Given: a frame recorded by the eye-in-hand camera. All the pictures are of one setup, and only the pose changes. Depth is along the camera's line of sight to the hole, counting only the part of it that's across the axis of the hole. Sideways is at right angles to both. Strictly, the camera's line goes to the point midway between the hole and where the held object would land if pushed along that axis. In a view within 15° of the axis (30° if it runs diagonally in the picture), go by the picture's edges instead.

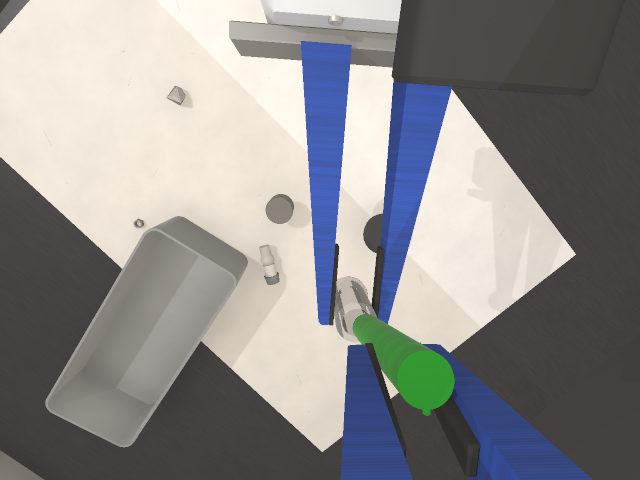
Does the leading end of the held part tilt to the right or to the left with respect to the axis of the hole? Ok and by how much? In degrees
Left, 5°
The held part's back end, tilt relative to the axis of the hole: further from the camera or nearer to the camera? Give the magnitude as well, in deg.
Nearer, 14°

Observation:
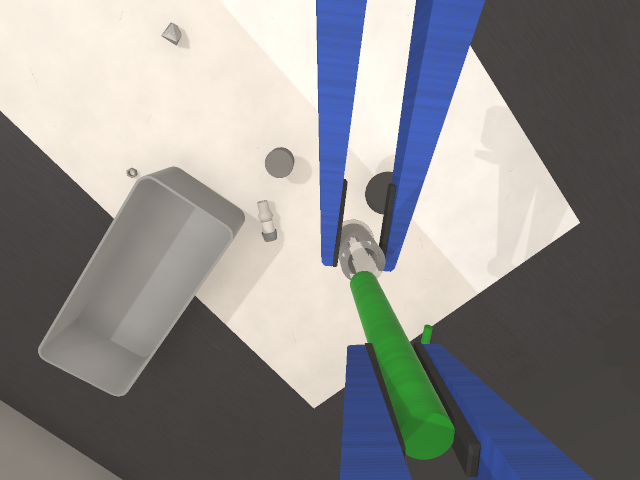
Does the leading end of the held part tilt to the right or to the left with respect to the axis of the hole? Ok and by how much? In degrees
0°
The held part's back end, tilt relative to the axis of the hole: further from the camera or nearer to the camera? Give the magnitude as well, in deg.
Further, 2°
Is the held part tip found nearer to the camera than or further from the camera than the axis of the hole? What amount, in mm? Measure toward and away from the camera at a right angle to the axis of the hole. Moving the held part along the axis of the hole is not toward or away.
Further, 7.6 mm

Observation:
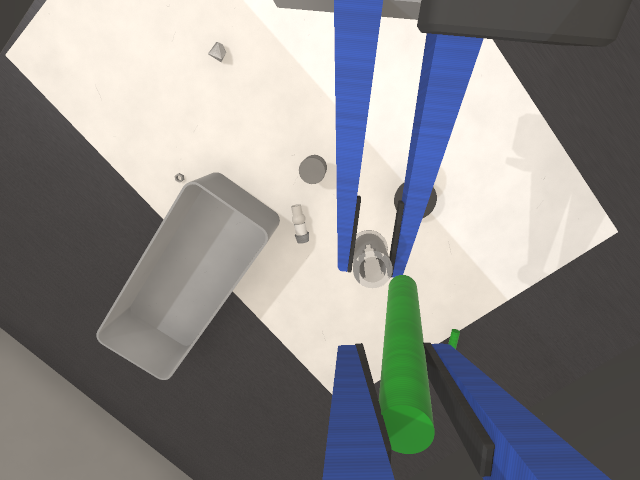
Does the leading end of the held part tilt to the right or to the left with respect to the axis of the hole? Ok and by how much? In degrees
Right, 7°
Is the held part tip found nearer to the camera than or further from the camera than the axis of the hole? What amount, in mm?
Further, 3.5 mm

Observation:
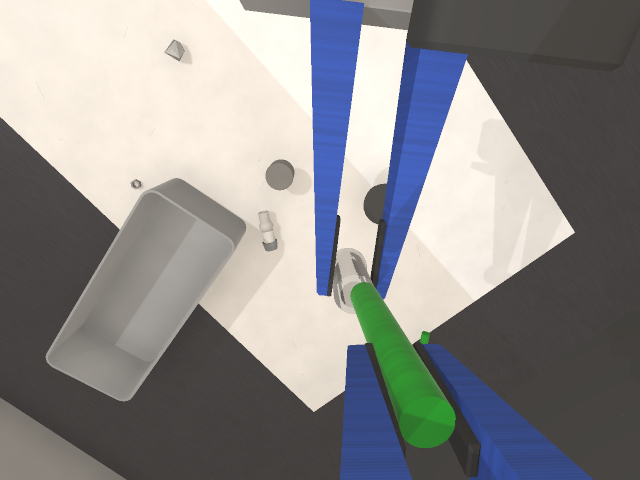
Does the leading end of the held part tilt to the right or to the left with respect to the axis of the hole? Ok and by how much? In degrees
Left, 2°
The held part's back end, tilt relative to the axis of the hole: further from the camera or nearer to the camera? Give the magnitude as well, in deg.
Nearer, 4°
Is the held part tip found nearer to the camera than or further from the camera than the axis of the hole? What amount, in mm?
Nearer, 2.0 mm

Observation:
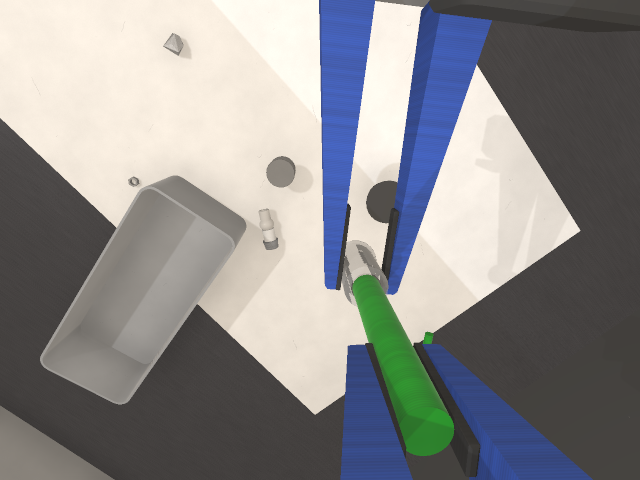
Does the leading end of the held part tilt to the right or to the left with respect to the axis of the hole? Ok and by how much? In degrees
0°
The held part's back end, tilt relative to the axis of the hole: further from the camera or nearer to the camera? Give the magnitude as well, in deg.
0°
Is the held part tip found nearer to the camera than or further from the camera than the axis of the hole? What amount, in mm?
0.0 mm

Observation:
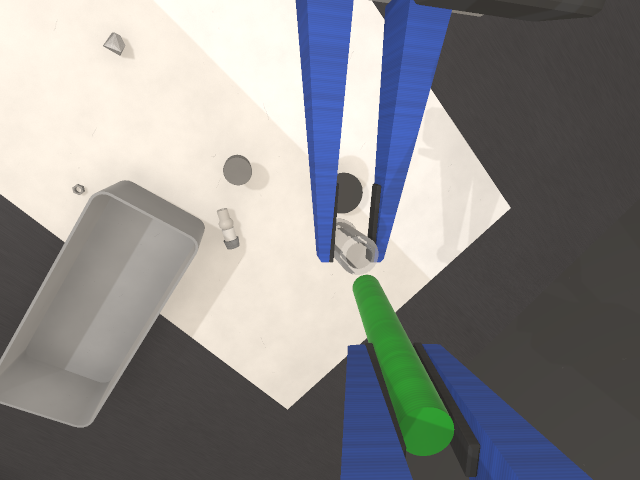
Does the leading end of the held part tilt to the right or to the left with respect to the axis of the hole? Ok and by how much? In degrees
Right, 10°
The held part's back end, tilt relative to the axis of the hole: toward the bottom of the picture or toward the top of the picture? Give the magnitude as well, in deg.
Down, 1°
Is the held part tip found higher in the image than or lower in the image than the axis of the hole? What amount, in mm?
Lower, 8.1 mm

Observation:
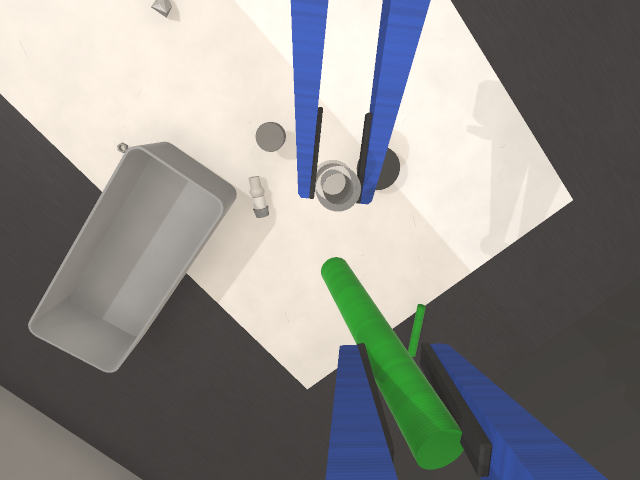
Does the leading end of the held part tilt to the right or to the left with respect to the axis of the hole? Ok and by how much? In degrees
Left, 12°
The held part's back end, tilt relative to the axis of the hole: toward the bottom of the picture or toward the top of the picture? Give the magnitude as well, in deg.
Down, 10°
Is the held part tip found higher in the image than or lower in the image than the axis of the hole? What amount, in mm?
Lower, 29.1 mm

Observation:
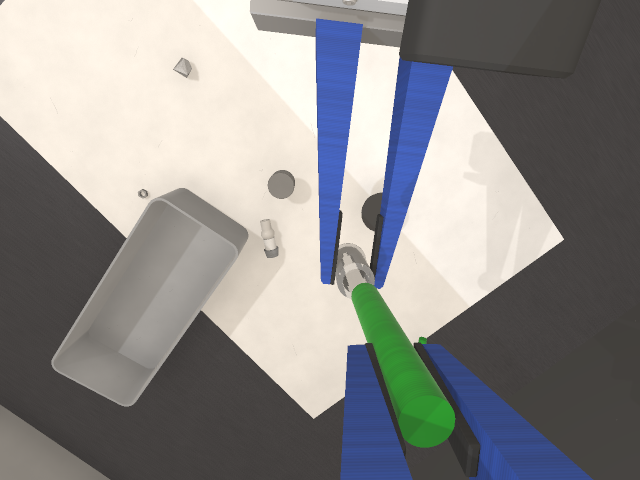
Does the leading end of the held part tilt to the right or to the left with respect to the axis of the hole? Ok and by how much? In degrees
Left, 1°
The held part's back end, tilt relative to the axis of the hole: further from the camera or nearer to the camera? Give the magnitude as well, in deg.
Nearer, 2°
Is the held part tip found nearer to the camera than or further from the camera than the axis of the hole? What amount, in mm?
Nearer, 1.6 mm
